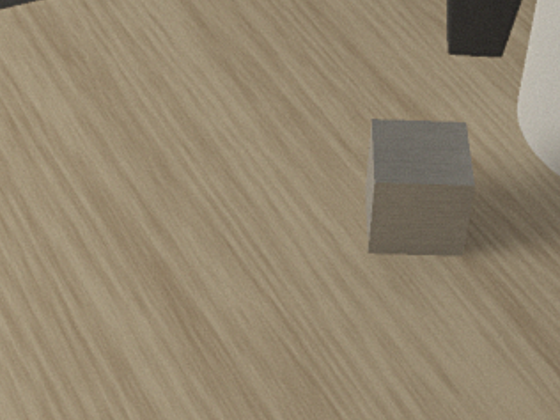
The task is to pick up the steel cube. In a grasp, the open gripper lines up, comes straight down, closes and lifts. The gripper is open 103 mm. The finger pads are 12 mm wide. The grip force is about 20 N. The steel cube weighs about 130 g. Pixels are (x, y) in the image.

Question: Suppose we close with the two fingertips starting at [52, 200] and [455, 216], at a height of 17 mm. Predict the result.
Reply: A finger hits the steel cube on the way in.
